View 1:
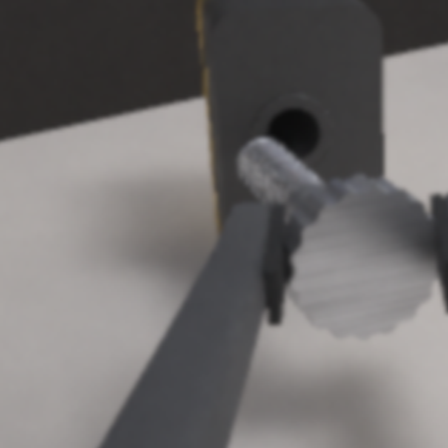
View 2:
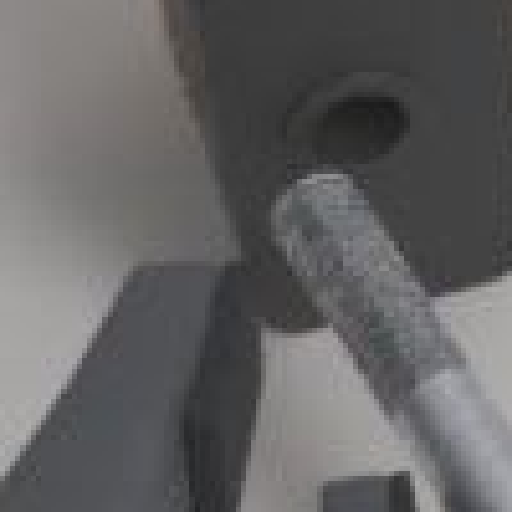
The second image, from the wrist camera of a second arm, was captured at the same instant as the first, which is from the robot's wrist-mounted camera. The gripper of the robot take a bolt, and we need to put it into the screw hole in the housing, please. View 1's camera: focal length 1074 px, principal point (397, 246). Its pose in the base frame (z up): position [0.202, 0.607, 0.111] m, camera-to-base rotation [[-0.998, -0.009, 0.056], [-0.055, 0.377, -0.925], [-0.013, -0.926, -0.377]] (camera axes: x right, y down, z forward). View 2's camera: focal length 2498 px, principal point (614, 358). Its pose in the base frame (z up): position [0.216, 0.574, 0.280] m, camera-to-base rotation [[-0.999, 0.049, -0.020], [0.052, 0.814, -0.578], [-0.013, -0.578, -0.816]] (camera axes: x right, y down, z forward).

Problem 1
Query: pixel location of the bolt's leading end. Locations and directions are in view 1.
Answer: (261, 163)
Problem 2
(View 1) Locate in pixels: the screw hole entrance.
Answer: (293, 134)
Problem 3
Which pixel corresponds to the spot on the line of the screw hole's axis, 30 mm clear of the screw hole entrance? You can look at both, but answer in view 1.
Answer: (312, 173)
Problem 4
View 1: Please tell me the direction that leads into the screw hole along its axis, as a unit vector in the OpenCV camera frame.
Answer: [-0.22, -0.37, 0.91]
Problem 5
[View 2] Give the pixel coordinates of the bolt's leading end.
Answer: (311, 205)
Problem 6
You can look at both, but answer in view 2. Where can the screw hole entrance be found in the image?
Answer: (359, 129)
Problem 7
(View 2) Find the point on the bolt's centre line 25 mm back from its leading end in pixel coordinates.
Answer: (400, 346)
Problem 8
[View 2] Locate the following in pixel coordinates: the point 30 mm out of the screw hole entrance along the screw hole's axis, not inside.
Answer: (426, 311)
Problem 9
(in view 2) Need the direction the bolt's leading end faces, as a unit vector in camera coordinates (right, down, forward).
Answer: [-0.49, -0.70, 0.52]
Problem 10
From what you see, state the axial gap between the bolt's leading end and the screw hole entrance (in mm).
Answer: 6.1
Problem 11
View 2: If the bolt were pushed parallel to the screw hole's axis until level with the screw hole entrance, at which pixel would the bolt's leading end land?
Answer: (299, 170)
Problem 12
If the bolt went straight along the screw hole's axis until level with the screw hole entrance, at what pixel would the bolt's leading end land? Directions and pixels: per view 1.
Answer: (258, 155)
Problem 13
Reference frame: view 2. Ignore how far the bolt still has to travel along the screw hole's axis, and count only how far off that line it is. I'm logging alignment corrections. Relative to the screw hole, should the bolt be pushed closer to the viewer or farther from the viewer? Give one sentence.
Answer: It should be pushed closer to the viewer.
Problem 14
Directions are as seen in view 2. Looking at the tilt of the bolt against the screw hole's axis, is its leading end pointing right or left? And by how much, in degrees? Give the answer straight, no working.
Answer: 10 degrees left
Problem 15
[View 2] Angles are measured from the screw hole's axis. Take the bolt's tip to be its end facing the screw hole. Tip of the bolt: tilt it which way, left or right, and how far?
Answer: 10° to the right
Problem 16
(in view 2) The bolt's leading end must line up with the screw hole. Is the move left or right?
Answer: Right
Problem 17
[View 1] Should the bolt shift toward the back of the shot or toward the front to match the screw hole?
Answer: Toward the front
